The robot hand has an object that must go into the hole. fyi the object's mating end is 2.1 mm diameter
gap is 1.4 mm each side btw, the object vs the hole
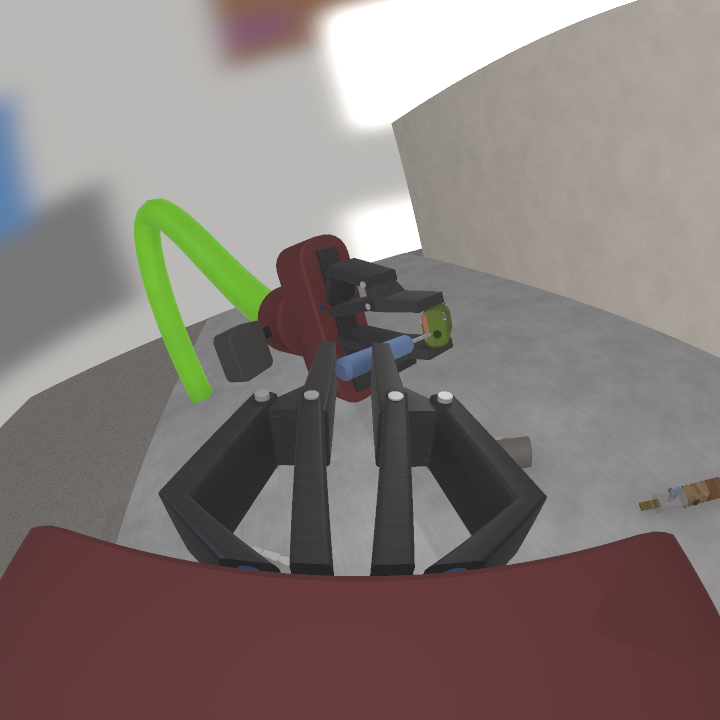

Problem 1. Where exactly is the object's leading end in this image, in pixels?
[431, 333]
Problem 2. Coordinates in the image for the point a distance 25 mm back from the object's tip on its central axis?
[410, 342]
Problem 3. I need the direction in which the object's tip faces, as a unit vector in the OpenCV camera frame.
[0.60, -0.24, 0.76]
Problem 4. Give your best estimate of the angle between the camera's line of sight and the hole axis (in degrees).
19 degrees
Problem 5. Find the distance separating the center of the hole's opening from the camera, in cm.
21.2 cm
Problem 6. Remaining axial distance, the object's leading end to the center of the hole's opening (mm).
6 mm
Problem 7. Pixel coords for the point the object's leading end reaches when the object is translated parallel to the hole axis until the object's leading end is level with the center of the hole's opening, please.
[432, 330]
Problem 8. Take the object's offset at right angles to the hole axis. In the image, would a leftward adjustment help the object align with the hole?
No
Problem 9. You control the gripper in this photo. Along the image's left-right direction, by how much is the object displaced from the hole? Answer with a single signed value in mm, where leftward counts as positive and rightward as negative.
+3 mm
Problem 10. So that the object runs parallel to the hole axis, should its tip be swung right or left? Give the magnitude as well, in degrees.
Left, 20 degrees
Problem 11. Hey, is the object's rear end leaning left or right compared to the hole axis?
Left
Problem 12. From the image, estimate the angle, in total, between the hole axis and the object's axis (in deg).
20 degrees
